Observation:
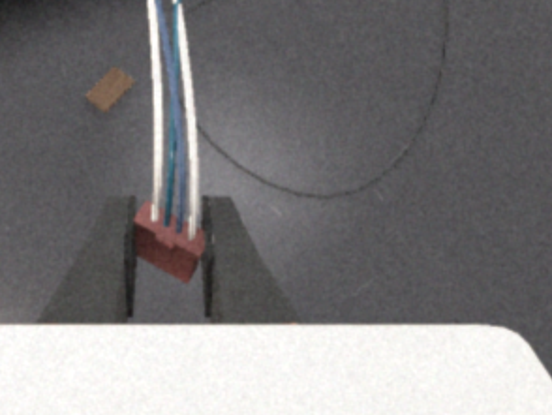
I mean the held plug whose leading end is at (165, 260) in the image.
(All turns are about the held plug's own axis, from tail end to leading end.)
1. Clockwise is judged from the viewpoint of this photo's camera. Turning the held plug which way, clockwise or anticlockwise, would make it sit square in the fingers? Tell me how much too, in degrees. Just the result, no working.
anticlockwise, 29.0°
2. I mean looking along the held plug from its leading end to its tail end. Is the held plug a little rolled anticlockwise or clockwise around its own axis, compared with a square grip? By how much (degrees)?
anticlockwise, 29.0°
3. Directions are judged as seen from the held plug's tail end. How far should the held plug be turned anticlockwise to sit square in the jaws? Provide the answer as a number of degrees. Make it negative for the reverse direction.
29.0
